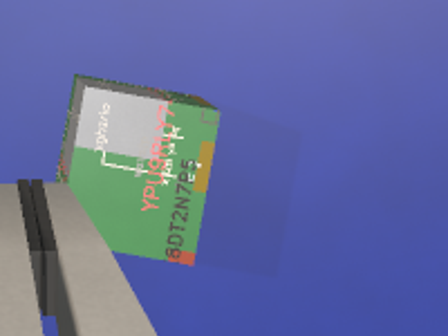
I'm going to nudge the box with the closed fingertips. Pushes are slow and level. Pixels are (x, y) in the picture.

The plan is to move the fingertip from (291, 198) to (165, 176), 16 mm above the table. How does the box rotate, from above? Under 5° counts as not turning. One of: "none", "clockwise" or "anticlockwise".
none

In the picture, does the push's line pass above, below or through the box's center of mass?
Through it

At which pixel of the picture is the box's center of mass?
(131, 165)
